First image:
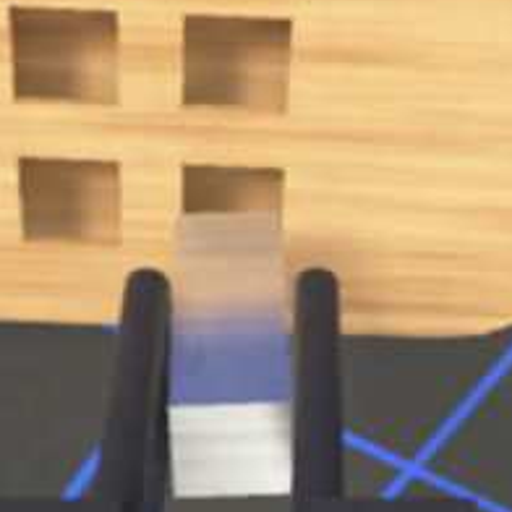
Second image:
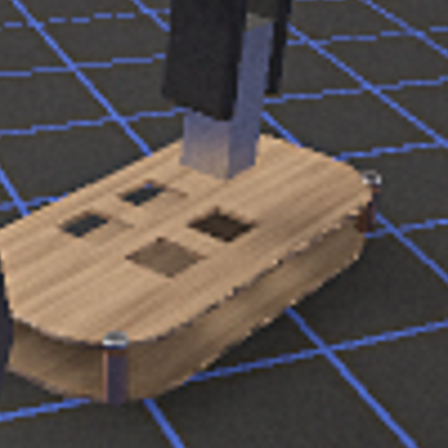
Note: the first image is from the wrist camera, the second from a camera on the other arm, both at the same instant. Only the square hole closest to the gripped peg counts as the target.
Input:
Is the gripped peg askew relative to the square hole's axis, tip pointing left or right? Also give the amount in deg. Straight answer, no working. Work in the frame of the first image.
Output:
left, 3 degrees

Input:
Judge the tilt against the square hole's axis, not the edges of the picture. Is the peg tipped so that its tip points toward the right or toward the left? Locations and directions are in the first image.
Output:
Its tip points toward the left.

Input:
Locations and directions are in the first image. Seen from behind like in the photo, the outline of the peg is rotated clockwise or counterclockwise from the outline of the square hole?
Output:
counterclockwise

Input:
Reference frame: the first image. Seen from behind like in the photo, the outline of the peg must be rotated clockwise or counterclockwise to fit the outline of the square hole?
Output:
clockwise

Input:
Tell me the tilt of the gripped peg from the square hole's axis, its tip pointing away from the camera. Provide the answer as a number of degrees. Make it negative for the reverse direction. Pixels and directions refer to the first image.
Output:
-1

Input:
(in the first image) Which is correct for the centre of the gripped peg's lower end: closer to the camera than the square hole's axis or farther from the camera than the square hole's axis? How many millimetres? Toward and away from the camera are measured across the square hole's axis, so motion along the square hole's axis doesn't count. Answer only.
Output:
closer, 2 mm
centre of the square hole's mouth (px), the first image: (232, 209)
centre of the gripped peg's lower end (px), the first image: (228, 255)
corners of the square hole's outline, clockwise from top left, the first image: (181, 163), (284, 168), (280, 253), (180, 249)
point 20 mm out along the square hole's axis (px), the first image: (225, 299)
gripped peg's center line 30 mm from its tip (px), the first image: (231, 420)
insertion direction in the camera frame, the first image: [0.00, -0.55, 0.83]
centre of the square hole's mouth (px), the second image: (222, 224)
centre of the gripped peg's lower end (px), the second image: (217, 165)
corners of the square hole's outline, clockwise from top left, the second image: (182, 224), (216, 205), (262, 223), (228, 243)
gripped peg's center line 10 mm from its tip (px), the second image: (222, 124)
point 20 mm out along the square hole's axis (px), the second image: (227, 144)
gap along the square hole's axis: 14 mm
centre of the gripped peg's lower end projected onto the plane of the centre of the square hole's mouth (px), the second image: (214, 220)
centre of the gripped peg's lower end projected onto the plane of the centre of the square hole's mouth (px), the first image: (233, 193)

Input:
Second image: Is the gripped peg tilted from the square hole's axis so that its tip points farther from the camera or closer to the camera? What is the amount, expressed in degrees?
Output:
closer, 2 degrees
